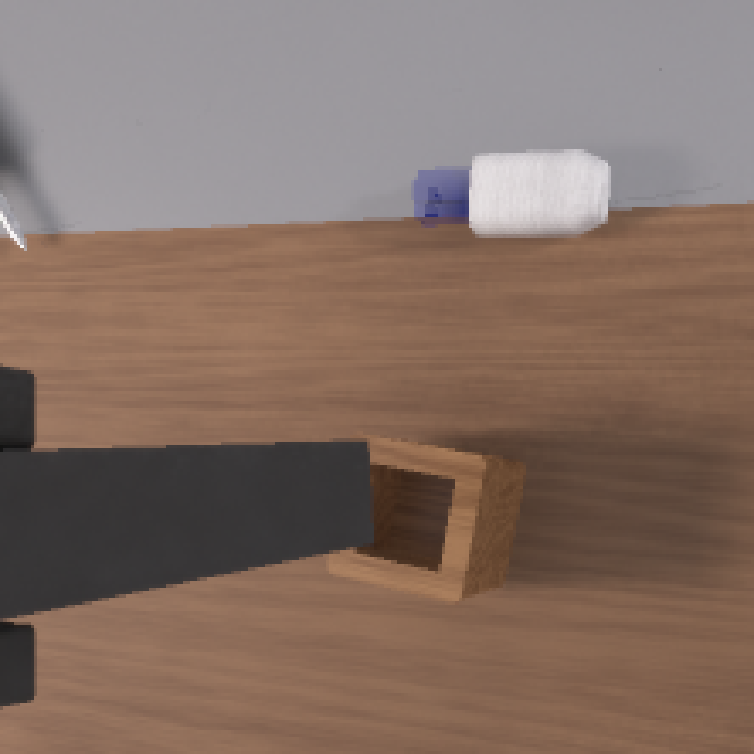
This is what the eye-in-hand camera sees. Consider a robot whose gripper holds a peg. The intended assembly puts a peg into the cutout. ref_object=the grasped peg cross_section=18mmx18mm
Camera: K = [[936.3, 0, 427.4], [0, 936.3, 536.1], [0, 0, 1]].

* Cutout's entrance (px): (403, 516)
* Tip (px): (328, 492)
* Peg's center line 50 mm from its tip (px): (103, 517)
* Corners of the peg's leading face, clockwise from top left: (285, 443), (368, 439), (373, 544), (291, 542)
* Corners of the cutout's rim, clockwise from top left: (369, 462), (455, 479), (439, 572), (354, 552)
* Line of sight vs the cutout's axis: 21.3°
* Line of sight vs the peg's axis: 36.3°
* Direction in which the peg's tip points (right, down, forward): [0.50, -0.11, 0.86]
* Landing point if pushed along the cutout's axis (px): (412, 493)
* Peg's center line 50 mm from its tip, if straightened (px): (156, 490)

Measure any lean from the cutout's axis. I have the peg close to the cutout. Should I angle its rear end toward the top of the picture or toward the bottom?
Top

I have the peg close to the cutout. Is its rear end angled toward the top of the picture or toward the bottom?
Bottom

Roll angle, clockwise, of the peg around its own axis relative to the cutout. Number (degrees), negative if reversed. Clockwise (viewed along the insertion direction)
-11.5

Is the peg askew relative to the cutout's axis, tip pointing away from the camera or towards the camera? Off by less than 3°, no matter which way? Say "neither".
Towards

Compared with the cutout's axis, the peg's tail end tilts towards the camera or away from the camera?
Away

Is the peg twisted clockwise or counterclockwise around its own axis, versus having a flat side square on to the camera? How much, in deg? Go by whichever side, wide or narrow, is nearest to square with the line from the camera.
Clockwise, 4.7°

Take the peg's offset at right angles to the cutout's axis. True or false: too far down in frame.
False

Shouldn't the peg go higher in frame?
No
